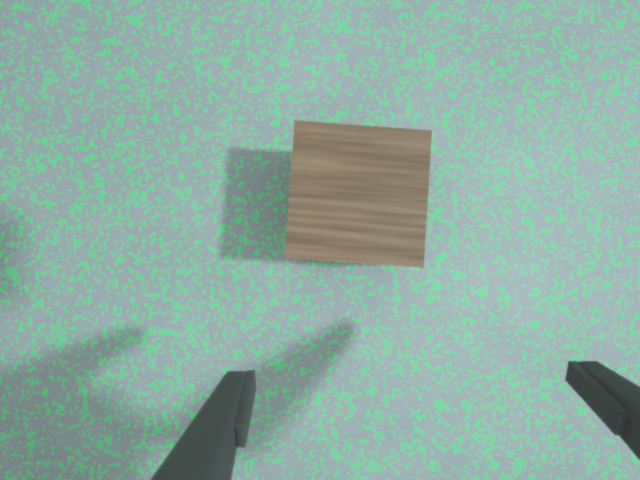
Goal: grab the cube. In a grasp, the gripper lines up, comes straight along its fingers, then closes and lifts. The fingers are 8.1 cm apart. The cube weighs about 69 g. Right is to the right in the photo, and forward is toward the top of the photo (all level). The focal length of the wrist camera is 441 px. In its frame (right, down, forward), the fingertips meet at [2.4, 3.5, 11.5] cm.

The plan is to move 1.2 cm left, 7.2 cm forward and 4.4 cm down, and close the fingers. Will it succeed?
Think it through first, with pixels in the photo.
Open fingertips: [238, 144] and [460, 140]
Their height above the table: 4.2 cm
Way in: clear.
The fingers overlap it by 0.8 cm from their tips.
Width at the pads: 4.8 cm
Once gripped, the pads press on it head-on.
Weight: about 69 g
Center of mass: [352, 202]
The pads can hold that.
Answer: Yes.

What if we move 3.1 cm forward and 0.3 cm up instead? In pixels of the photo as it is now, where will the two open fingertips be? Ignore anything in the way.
[254, 258] and [570, 251]

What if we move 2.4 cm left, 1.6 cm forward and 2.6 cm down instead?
[190, 306] and [443, 299]
